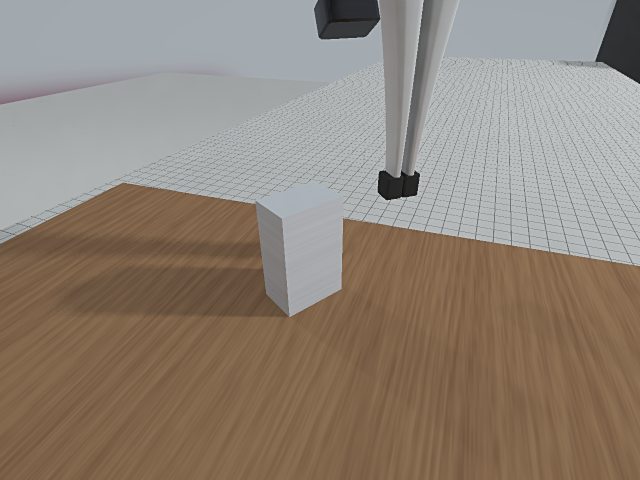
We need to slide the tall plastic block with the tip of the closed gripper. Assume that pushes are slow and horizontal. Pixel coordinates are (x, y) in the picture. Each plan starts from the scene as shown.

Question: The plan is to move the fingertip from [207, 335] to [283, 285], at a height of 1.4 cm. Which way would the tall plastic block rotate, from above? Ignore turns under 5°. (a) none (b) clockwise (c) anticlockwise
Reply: a

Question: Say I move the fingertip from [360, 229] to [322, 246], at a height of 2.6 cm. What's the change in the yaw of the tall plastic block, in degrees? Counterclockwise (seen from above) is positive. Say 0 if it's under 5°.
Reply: 0
